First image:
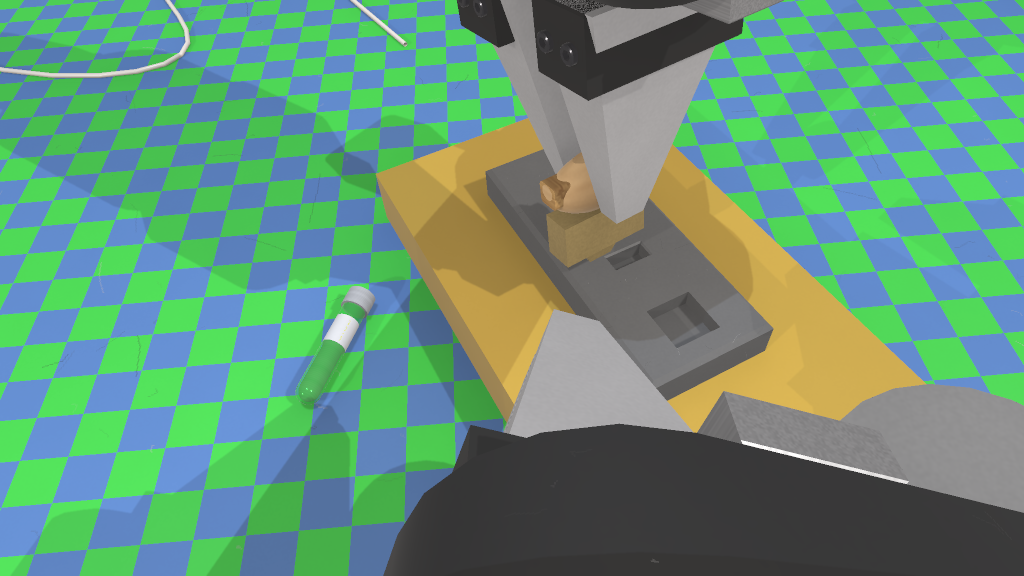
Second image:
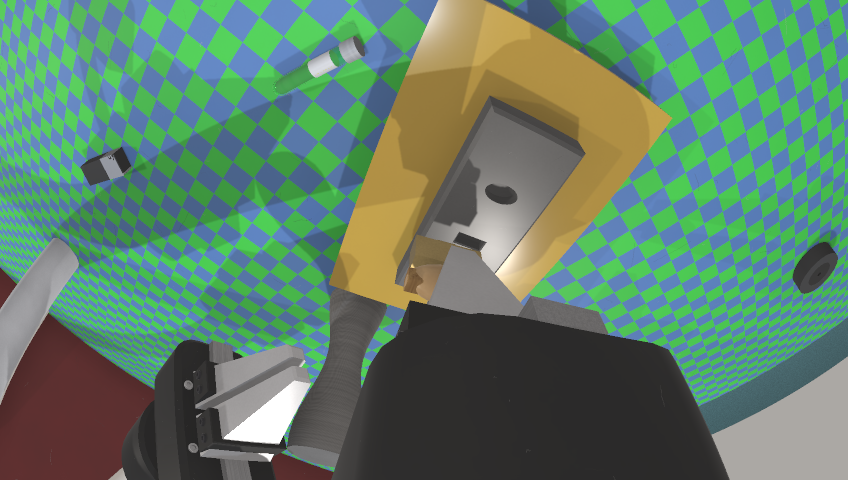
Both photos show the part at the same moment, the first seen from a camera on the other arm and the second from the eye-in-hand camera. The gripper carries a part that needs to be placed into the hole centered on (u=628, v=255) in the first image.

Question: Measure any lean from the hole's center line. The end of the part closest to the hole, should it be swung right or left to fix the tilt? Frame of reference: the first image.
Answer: It should be swung left.

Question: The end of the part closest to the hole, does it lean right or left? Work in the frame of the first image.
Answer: It leans right.

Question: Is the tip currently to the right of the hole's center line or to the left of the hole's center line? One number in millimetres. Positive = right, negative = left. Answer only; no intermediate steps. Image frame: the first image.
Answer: -8.8

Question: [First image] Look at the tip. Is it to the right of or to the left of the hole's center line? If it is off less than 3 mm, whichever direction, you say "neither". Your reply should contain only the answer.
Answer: Left

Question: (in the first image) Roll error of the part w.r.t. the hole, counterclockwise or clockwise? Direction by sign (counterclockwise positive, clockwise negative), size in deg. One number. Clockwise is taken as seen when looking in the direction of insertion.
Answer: 5

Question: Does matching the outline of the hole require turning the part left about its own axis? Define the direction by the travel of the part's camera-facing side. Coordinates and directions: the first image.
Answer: Yes

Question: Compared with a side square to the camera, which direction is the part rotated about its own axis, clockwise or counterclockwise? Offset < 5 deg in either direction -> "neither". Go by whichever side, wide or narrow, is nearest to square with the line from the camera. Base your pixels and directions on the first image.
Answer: Counterclockwise

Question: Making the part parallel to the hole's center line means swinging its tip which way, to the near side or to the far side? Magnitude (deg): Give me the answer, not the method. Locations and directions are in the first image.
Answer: Far side, 7 deg

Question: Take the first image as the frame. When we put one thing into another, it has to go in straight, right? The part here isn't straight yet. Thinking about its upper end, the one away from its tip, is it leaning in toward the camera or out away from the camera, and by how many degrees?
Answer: Out away from the camera, 7 degrees.

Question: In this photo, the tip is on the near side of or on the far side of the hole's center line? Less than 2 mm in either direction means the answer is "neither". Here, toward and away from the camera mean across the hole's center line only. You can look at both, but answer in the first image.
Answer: Near side

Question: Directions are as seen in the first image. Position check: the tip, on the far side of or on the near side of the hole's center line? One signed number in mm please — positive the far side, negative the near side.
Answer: -6.8
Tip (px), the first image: [597, 254]
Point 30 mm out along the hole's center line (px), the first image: [637, 180]
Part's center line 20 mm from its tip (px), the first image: [595, 197]
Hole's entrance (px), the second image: [469, 242]
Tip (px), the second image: [445, 244]
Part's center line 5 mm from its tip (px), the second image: [445, 251]
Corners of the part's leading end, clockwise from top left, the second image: [437, 239], [454, 244], [452, 249], [435, 244]
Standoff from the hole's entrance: 6.9 mm
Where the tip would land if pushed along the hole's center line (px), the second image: [445, 233]
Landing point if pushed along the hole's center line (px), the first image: [596, 270]

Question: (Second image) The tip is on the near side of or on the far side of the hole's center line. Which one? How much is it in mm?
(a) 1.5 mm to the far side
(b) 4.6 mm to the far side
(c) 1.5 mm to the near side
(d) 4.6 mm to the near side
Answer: d

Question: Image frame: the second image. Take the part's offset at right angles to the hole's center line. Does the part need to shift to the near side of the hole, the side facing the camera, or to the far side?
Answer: far
